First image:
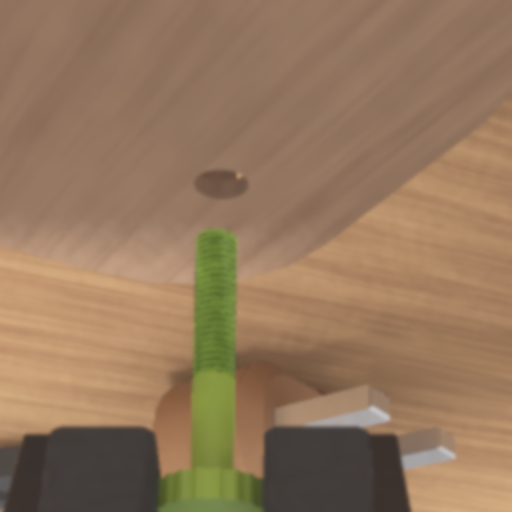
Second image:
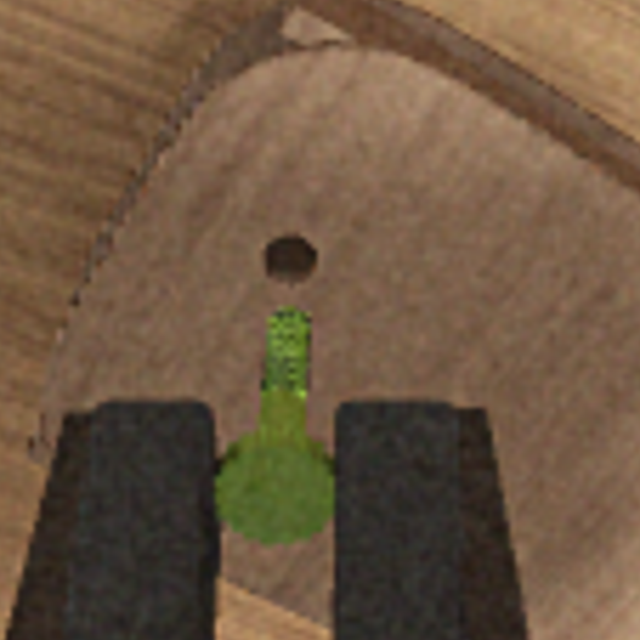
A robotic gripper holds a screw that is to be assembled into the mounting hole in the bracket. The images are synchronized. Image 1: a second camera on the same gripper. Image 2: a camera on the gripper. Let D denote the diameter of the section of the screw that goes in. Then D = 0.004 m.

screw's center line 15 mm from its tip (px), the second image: (282, 412)
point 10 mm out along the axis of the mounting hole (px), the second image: (285, 309)
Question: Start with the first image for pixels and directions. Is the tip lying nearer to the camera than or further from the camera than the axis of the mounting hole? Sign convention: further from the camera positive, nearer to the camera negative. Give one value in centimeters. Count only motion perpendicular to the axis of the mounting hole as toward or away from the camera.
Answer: -0.29
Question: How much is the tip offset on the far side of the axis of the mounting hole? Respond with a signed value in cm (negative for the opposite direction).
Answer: -0.29
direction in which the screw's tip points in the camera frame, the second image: [0.00, -0.58, 0.82]
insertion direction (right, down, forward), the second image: [0.00, -0.58, 0.82]
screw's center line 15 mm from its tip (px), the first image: (213, 386)
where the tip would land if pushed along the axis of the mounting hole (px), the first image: (217, 168)
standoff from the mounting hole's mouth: 0.75 cm
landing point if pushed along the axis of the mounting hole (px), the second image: (293, 286)
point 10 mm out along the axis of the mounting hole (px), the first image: (219, 276)
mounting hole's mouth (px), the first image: (221, 184)
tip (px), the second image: (289, 324)
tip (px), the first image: (216, 238)
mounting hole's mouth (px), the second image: (290, 259)
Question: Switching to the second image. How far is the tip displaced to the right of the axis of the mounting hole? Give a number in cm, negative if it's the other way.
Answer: +0.05
